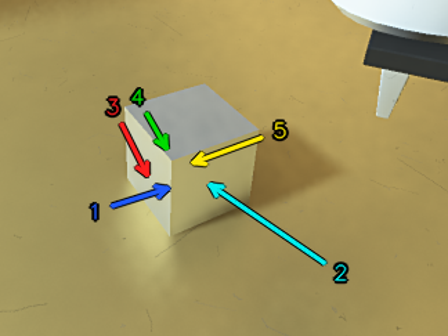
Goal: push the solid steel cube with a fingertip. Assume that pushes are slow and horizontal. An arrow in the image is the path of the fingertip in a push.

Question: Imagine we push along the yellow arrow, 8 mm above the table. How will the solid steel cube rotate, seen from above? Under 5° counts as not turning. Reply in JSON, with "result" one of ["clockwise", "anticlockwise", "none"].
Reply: {"result": "anticlockwise"}
